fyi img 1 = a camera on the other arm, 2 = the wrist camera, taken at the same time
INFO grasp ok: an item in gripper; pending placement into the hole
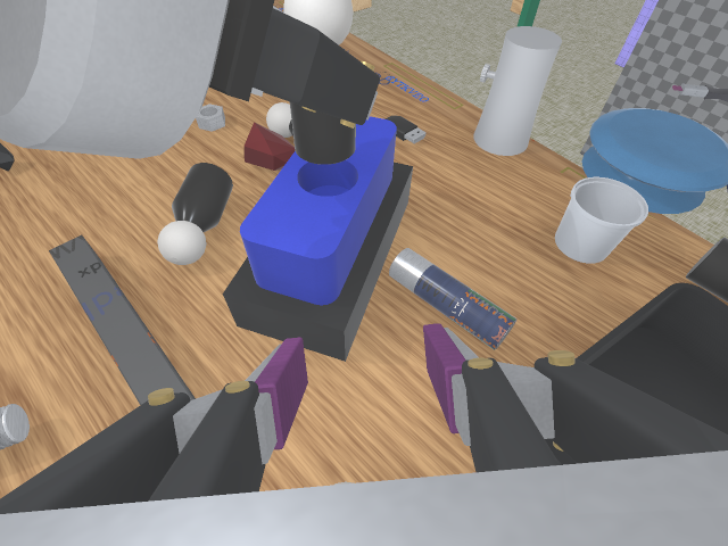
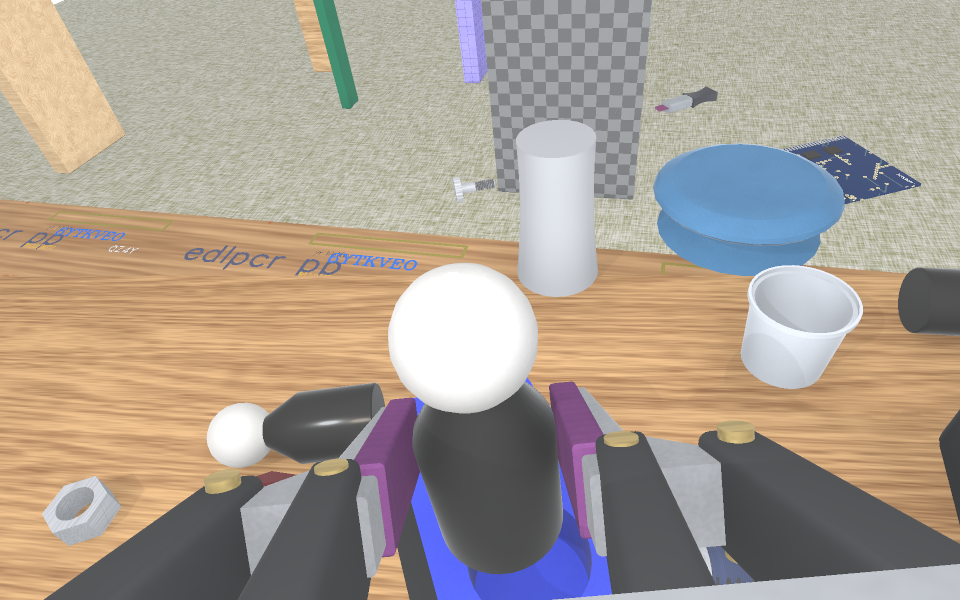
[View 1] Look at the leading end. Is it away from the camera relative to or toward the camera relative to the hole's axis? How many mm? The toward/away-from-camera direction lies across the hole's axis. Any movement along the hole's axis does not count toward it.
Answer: Away, 7 mm
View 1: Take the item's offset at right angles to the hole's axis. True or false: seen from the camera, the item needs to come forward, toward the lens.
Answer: True
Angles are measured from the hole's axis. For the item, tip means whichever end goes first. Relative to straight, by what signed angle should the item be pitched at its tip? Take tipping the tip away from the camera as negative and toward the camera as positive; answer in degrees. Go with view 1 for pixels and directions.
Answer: -4°
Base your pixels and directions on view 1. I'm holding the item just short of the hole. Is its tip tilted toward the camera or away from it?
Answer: Toward the camera.
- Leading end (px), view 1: x=325, y=148
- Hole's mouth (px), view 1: x=327, y=175
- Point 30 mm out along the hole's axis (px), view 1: x=323, y=114
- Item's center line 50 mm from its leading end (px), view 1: x=319, y=21
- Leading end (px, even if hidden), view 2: x=501, y=513
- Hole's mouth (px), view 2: x=528, y=555
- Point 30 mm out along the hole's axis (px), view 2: x=521, y=486
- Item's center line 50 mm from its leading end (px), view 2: x=466, y=349
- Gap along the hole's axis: 9 mm
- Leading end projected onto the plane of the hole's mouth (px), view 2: x=504, y=533
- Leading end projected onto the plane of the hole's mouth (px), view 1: x=326, y=165
